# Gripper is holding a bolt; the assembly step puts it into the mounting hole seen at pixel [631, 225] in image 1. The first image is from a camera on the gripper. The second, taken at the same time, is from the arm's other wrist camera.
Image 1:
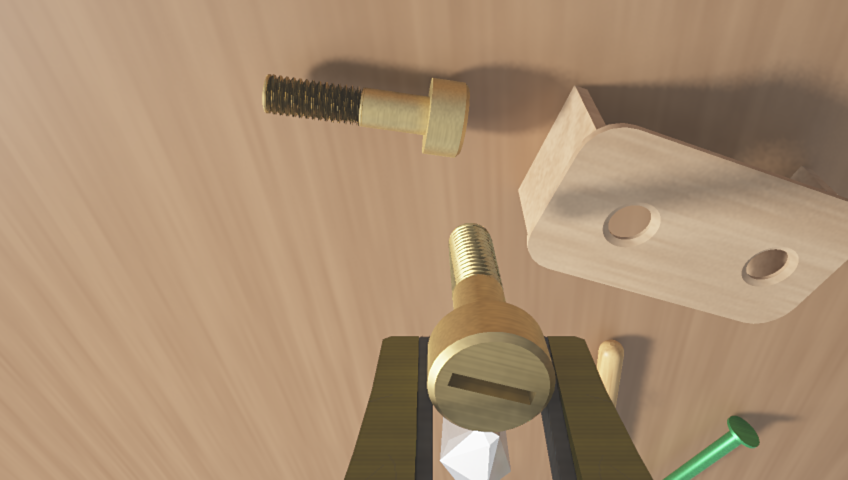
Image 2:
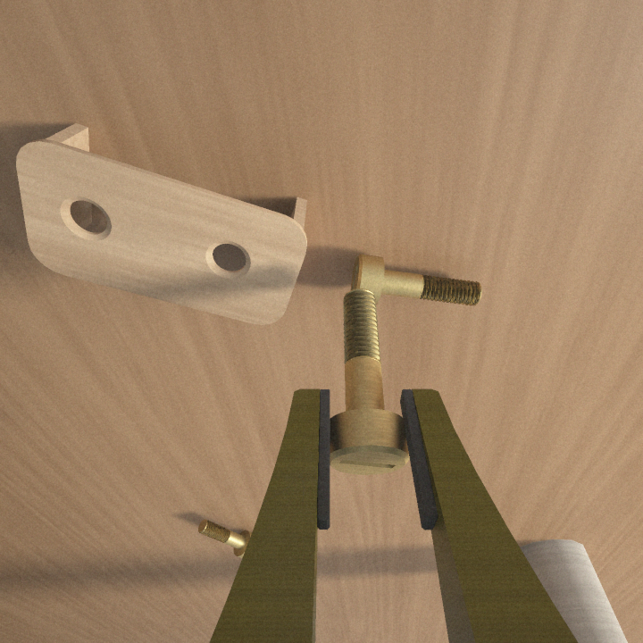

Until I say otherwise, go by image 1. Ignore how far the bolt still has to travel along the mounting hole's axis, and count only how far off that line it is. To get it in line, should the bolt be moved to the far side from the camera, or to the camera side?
To the far side from the camera, 15.2 mm.
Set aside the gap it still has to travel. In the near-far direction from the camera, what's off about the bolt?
It's too near the camera.
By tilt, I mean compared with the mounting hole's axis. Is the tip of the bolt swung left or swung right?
It's swung left.
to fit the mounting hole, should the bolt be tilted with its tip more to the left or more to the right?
right
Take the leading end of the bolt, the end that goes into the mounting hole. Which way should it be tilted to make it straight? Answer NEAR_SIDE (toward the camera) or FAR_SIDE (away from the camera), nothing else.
NEAR_SIDE
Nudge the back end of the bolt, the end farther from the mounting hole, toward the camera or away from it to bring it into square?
Away from it
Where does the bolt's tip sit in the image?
(470, 241)
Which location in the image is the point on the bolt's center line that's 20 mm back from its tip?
(478, 300)
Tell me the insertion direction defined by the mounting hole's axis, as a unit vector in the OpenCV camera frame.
[0.00, -0.63, 0.78]
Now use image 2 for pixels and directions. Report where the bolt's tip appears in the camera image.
(359, 298)
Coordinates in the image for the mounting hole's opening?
(228, 260)
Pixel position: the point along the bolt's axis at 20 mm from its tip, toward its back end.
(362, 370)
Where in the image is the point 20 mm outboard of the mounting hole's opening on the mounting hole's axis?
(210, 308)
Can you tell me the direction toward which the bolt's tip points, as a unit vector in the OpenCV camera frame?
[0.01, -0.80, 0.60]
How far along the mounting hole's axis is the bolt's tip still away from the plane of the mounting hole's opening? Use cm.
1.05 cm
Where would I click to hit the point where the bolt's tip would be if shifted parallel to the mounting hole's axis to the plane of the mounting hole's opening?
(357, 274)
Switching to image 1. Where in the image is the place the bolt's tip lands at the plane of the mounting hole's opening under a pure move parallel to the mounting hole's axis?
(467, 208)
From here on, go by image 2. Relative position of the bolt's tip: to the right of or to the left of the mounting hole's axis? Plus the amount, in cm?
Right, 3.35 cm
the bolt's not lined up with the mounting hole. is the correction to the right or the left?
to the left
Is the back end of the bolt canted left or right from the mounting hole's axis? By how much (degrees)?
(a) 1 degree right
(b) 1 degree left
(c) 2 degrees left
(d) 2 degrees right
d
